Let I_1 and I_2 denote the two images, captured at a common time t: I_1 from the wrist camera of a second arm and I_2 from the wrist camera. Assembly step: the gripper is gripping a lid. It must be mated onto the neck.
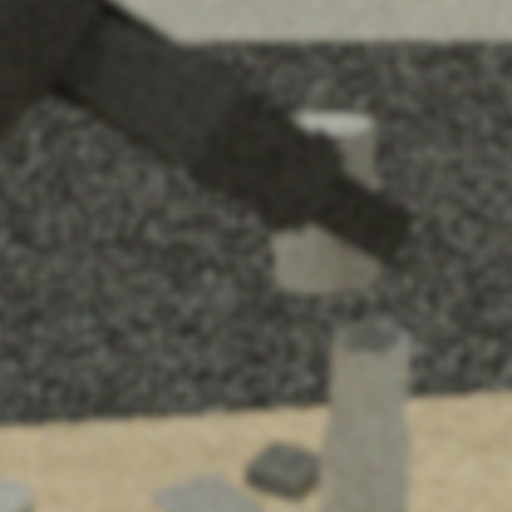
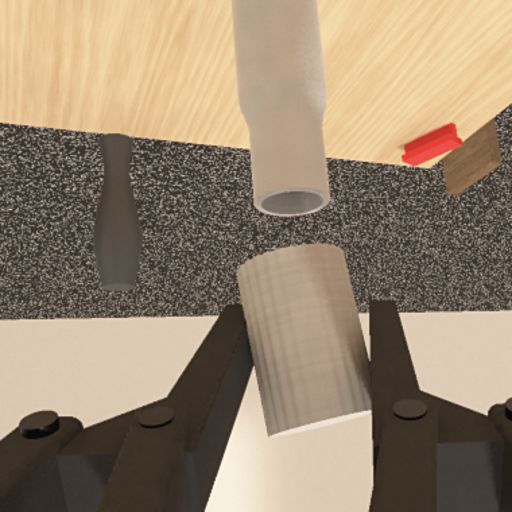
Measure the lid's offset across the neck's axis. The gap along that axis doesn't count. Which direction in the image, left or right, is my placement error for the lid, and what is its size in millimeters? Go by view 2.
Left, 1 mm

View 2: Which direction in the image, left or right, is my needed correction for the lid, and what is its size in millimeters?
Right, 1 mm

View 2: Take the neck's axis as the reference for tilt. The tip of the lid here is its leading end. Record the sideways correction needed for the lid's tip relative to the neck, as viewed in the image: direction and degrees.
Right, 7°

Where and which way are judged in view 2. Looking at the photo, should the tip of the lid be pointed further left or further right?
It should be pointed further right.

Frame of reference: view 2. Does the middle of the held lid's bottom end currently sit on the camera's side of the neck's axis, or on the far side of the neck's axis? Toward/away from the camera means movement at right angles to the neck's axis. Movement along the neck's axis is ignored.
camera's side
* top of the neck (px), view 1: (370, 337)
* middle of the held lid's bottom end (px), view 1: (327, 276)
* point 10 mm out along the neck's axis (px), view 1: (372, 295)
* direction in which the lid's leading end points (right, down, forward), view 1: [0.01, 0.96, 0.28]
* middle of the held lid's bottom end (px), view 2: (290, 263)
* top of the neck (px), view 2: (292, 203)
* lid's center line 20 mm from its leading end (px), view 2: (312, 362)
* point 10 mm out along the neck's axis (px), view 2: (296, 246)
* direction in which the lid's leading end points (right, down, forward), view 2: [-0.24, -0.94, 0.25]
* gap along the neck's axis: 1.7 cm
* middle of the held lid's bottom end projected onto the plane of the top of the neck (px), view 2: (283, 181)
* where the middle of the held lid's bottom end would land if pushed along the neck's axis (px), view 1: (325, 353)

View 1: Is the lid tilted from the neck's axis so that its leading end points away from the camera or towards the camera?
towards

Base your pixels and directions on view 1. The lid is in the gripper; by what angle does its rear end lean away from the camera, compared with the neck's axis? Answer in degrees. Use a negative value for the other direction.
5
